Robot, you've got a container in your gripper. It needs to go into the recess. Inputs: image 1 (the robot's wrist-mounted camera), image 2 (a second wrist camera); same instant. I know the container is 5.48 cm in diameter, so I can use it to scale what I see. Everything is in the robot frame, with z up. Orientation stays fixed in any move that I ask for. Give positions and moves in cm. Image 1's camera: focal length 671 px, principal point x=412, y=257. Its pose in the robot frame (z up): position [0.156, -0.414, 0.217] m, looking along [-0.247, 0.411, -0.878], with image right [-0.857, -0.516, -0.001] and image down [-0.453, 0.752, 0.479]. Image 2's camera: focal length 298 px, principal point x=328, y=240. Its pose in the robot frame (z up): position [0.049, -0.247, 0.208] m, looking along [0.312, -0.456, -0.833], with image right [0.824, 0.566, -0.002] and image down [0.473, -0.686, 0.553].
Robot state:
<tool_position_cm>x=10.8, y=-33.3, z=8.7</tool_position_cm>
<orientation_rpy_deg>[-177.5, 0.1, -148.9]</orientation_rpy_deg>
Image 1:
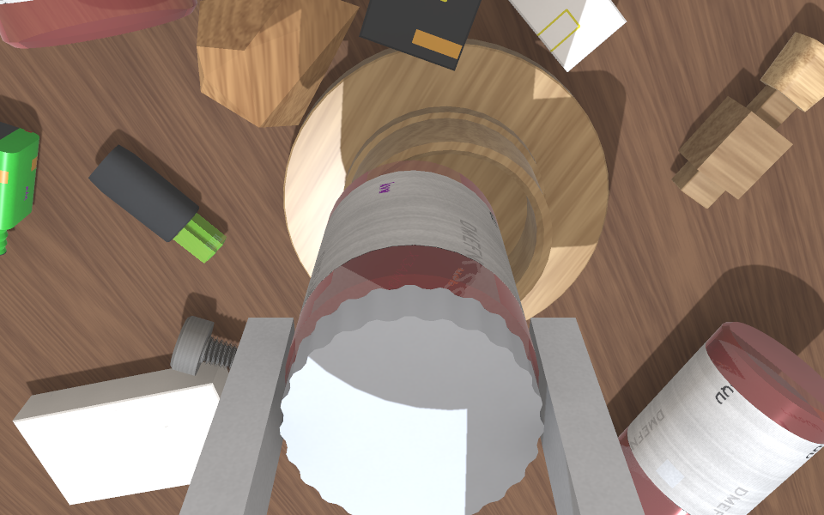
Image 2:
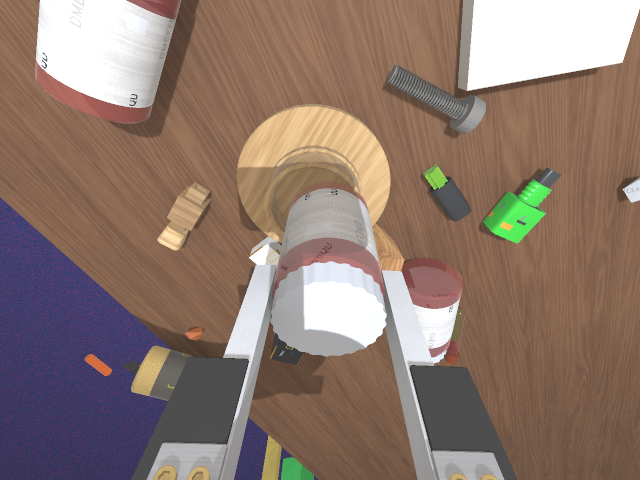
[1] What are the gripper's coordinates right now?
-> x=10.8, y=-33.3, z=8.7
